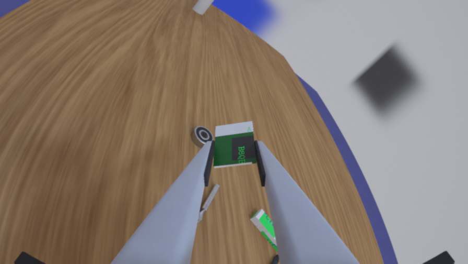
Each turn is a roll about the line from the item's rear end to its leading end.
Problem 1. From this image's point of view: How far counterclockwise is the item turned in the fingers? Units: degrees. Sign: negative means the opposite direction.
10
